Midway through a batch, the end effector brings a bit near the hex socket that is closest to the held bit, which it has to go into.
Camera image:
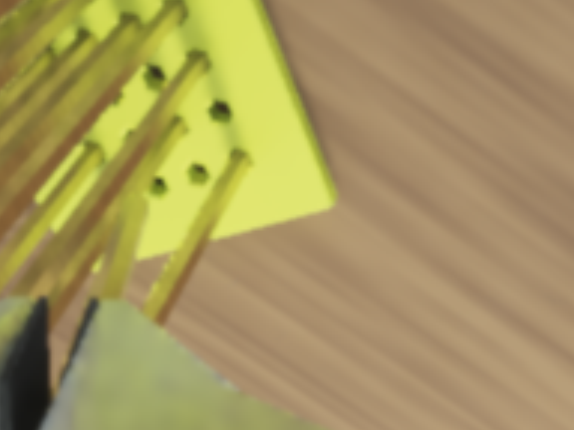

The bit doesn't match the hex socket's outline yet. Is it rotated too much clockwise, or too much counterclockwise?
It's rotated too much clockwise.

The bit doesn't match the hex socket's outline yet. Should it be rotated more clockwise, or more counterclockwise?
It should be rotated more counterclockwise.

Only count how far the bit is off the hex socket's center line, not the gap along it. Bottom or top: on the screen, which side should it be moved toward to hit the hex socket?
bottom

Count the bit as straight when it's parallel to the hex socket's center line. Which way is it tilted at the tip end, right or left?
left

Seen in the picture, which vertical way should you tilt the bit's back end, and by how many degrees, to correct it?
Down, 13°

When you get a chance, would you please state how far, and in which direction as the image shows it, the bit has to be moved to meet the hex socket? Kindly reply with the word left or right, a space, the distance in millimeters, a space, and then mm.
right 1 mm

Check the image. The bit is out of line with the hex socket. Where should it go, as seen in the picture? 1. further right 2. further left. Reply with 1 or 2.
1
